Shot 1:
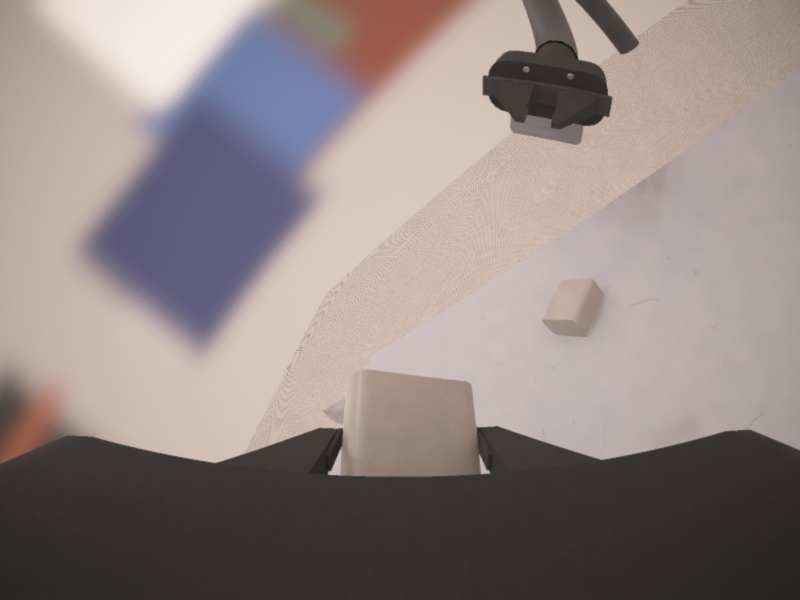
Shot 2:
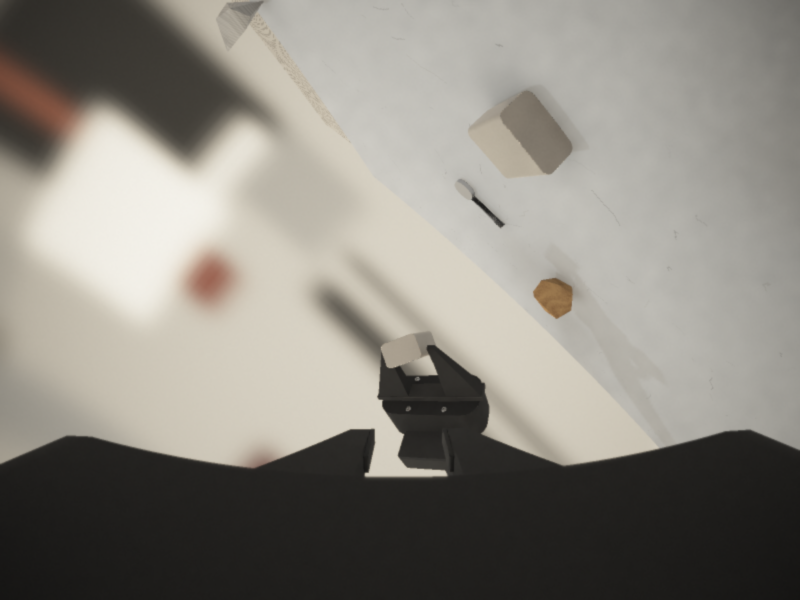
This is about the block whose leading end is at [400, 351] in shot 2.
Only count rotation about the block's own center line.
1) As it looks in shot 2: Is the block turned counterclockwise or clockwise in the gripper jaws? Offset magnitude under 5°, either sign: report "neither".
counterclockwise
